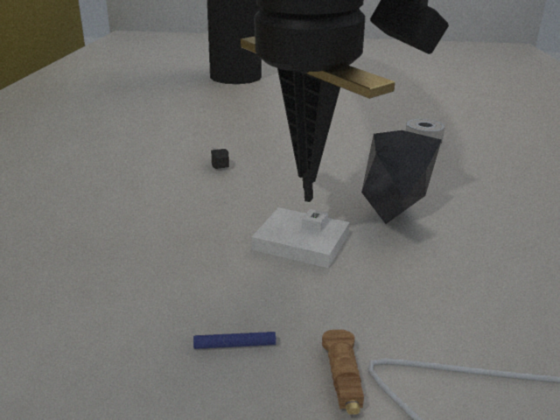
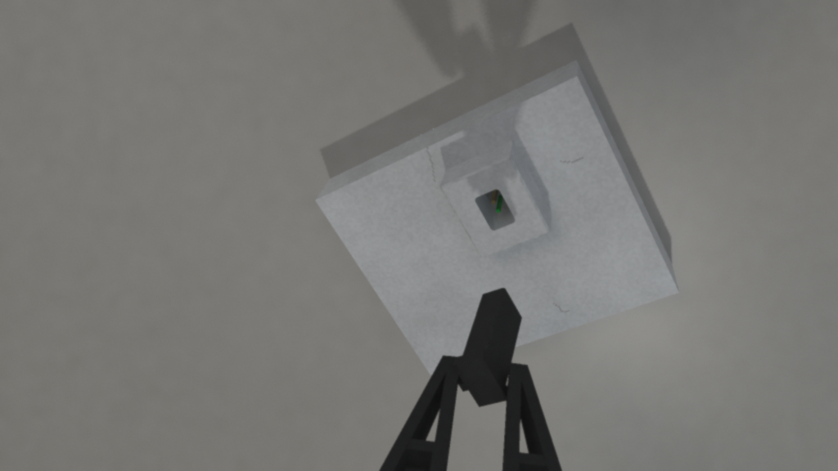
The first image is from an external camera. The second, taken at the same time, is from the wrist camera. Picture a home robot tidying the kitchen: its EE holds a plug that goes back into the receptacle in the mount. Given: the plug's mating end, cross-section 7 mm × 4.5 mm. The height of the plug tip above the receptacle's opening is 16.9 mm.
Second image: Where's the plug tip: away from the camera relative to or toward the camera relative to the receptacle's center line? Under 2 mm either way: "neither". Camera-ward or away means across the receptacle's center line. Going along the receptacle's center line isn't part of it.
away
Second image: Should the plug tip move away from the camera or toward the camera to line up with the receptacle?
toward
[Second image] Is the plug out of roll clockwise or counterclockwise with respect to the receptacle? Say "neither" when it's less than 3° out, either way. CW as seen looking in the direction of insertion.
neither
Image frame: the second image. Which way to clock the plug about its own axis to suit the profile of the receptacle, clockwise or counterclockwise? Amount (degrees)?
0°
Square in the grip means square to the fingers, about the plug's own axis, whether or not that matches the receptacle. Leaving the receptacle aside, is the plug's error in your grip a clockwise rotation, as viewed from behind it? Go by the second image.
No
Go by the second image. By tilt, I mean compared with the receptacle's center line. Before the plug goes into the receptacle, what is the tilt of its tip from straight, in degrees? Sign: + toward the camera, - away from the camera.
+3°
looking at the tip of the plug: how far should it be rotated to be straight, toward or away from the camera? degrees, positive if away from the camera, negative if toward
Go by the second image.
+3°
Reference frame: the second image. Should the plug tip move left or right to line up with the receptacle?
left
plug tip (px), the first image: [308, 200]
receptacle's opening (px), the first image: [315, 215]
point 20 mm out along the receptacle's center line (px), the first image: [316, 190]
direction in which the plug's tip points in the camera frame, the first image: [0.07, 0.90, 0.43]
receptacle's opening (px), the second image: [495, 210]
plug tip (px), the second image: [502, 305]
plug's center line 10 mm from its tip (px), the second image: [492, 342]
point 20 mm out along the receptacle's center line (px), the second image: [484, 265]
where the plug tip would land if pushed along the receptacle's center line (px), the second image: [509, 256]
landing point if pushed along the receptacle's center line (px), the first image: [307, 220]
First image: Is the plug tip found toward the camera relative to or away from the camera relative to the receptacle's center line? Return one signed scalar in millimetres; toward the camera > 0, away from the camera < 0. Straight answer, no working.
8.8
